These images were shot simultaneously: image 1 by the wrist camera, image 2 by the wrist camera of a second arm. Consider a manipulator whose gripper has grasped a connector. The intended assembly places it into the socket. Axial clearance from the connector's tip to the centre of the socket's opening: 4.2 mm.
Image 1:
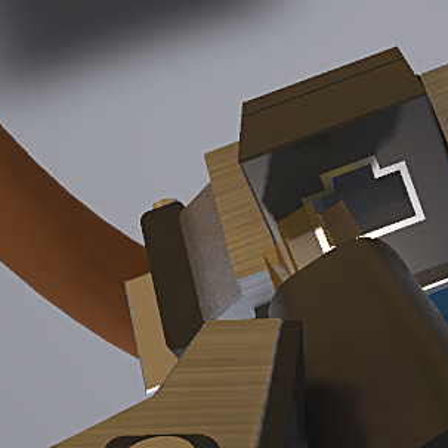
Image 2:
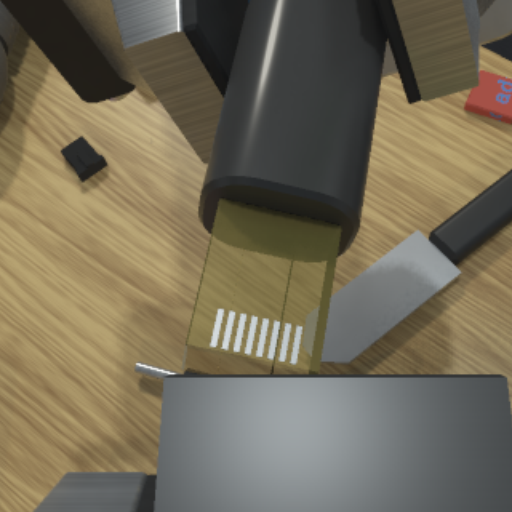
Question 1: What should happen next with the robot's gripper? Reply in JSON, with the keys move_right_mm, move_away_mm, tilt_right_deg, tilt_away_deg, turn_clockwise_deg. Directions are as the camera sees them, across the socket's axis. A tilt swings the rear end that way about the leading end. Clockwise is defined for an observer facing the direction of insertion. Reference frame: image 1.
{"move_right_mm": 7.0, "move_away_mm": -1.4, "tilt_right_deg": -9, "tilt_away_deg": 2, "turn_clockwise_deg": 10}
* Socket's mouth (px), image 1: (364, 208)
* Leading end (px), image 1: (315, 244)
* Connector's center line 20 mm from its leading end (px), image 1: (356, 328)
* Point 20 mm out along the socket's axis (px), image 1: (386, 292)
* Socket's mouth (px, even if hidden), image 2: (329, 420)
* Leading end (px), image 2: (247, 372)
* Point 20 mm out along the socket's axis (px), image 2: (325, 218)
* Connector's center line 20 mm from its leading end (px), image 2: (285, 182)
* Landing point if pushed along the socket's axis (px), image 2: (246, 419)
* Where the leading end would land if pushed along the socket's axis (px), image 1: (313, 229)
